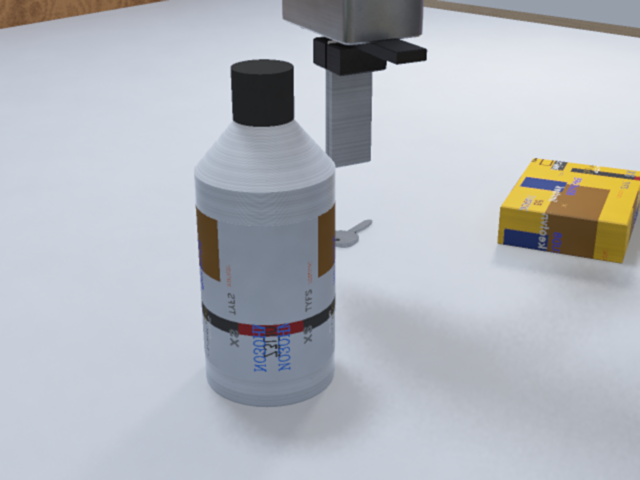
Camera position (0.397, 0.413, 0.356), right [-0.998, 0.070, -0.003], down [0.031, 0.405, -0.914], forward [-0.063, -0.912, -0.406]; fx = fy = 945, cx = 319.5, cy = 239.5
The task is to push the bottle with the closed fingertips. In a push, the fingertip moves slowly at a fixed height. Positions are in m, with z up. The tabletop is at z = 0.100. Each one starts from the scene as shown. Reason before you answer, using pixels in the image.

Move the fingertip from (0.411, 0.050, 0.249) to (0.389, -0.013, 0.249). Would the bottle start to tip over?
Center of mass: (267, 256)
Path: (222, 115) to (272, 75)
The push is 0.149 m up, and the edge of the base is 0.032 m past the center of mass.
Tipping takes table friction over about 0.2, and most tables have more.
Answer: Yes

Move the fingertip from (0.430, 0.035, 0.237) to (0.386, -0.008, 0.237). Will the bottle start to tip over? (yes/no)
Center of mass: (267, 256)
Path: (176, 134) to (280, 103)
The push is 0.137 m up, and the edge of the base is 0.033 m past the center of mass.
Tipping takes table friction over about 0.2, and most tables have more.
Answer: yes
